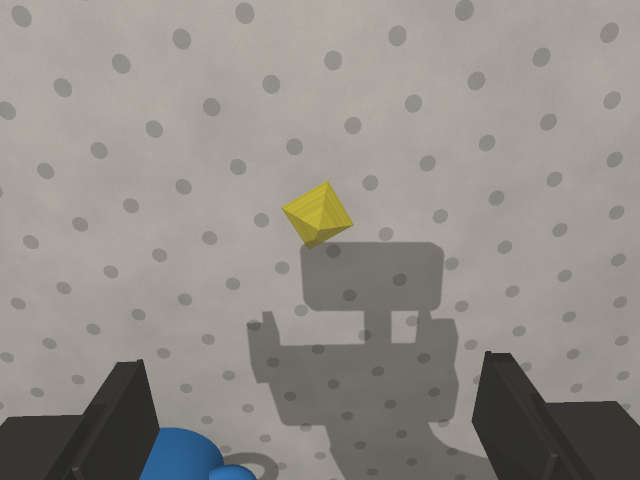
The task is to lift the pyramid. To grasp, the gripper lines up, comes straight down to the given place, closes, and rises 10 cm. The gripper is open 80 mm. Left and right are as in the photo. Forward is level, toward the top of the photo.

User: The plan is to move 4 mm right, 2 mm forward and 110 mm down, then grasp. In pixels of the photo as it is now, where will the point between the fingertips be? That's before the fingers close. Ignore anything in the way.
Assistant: (320, 224)

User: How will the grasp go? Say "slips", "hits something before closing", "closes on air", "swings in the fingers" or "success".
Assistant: slips

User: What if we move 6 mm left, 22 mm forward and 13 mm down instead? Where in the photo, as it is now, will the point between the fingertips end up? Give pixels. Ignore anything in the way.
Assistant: (293, 285)

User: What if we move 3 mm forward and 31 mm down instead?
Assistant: (314, 308)

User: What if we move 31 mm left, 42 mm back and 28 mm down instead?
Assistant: (227, 424)

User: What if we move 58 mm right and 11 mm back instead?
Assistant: (538, 419)
